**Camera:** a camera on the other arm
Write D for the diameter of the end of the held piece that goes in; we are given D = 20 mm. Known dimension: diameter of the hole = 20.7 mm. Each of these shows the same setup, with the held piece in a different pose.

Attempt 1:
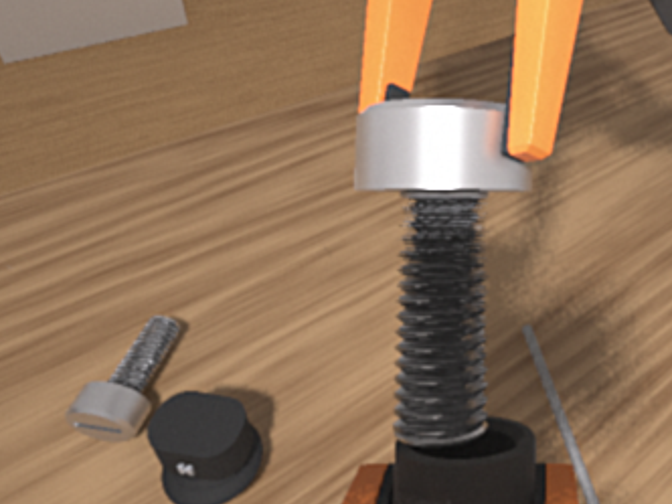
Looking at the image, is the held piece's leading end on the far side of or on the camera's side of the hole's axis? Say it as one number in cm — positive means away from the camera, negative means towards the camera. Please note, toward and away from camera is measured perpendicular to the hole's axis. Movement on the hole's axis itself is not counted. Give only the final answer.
0.32
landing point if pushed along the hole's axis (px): (440, 432)
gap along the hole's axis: 0.02 cm

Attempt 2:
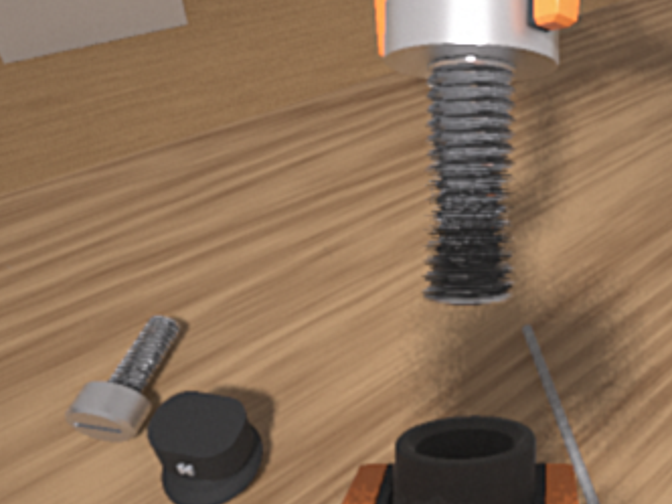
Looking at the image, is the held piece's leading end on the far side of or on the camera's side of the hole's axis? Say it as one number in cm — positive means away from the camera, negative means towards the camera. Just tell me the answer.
0.00
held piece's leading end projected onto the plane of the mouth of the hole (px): (466, 436)
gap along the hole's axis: 2.78 cm

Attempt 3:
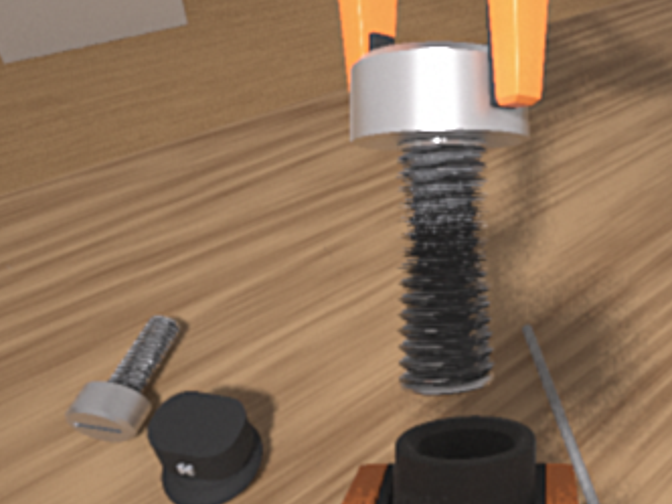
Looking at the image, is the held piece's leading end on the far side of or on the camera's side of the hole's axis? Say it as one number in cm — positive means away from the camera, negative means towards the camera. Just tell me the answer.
-0.01
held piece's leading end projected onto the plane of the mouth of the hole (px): (446, 438)
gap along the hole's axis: 1.08 cm
